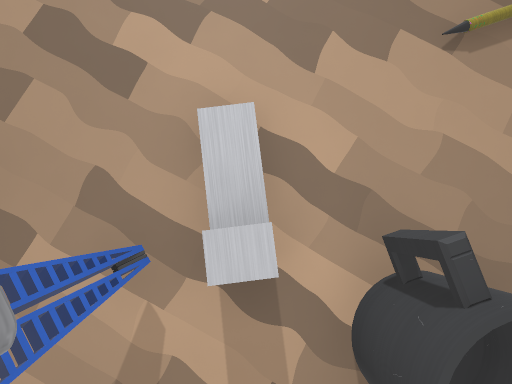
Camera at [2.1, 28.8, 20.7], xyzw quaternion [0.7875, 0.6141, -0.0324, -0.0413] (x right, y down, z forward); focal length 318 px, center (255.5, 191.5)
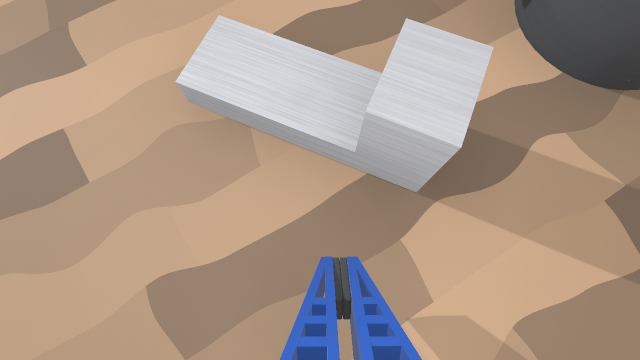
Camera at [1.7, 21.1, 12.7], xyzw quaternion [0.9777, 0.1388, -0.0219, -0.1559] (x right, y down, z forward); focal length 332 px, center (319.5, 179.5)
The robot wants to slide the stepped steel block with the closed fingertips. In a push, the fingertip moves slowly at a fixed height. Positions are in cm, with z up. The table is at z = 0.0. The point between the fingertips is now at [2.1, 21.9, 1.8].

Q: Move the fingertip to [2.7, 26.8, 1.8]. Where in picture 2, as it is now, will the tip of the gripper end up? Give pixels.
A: [390, 136]

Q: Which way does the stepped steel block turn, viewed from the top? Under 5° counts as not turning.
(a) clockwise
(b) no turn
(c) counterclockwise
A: c

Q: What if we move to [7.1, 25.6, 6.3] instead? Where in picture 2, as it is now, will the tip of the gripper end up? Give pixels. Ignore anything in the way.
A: [624, 148]

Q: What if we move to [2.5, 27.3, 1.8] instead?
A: [387, 124]
